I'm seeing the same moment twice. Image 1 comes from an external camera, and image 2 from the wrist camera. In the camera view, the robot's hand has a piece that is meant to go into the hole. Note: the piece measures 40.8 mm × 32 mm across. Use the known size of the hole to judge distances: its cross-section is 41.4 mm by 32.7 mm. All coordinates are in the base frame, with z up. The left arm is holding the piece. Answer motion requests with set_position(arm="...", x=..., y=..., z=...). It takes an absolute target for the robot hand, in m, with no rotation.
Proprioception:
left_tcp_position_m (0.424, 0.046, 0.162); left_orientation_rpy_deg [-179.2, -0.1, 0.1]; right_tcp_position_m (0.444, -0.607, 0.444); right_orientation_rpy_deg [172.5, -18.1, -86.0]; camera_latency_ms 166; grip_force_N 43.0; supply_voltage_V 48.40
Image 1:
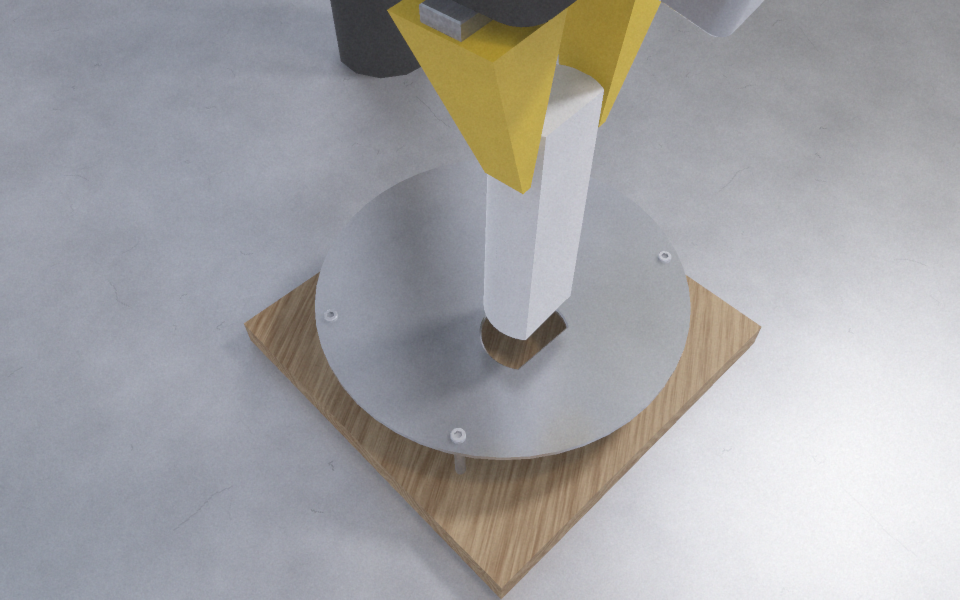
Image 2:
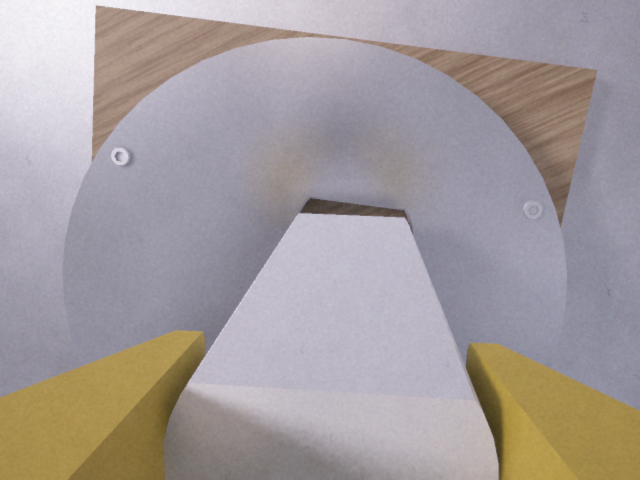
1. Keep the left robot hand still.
set_position(arm="left", x=0.424, y=0.046, z=0.162)
